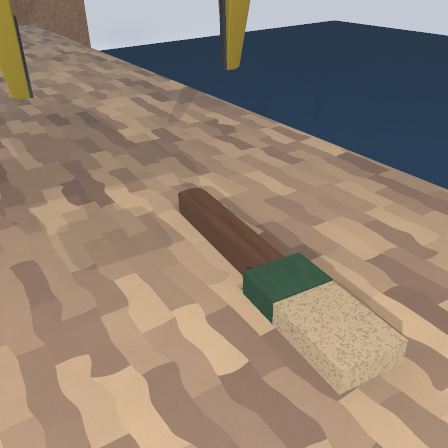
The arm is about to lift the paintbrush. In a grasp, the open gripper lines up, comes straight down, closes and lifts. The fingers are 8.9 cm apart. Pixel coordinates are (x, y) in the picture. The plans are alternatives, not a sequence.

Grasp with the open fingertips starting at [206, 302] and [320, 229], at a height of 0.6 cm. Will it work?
Yes

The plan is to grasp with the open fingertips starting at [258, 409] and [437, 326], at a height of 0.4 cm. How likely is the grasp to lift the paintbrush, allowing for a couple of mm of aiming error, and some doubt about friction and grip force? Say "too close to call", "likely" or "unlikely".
likely

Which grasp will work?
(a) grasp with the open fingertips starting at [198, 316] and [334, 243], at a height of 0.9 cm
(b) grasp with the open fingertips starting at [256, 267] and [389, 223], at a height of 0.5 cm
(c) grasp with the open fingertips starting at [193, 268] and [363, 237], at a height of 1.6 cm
(a)

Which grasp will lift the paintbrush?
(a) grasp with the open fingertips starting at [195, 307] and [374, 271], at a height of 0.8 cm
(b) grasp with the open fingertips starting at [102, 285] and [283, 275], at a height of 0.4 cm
(a)

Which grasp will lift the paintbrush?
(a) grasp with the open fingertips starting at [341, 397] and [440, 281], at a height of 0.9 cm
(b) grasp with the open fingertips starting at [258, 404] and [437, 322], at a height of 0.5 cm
(b)

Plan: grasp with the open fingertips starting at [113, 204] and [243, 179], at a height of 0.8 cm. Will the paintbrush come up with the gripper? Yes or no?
No
